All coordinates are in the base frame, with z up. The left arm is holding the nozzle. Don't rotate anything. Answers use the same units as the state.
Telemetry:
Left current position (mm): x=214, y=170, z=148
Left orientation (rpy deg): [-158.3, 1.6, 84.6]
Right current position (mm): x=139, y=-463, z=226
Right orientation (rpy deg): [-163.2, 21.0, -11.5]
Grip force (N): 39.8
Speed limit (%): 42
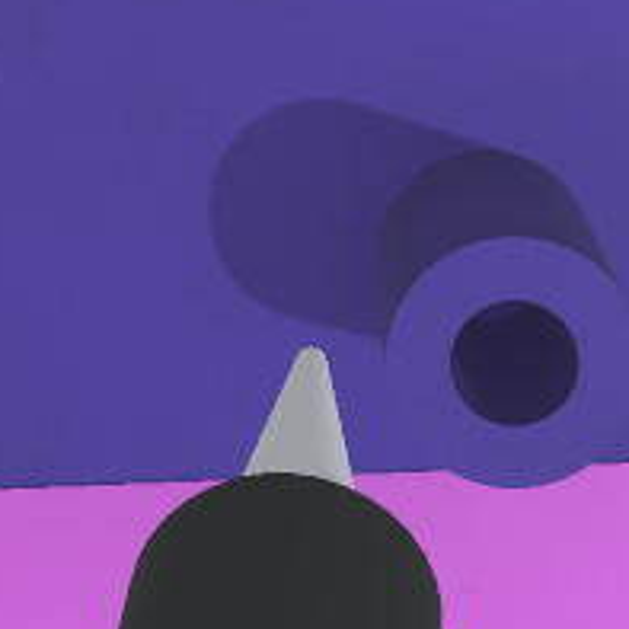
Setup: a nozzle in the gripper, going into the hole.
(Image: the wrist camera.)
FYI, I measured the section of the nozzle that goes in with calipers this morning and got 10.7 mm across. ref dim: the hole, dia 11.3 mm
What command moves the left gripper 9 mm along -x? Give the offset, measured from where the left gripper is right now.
x=-9, y=0, z=0
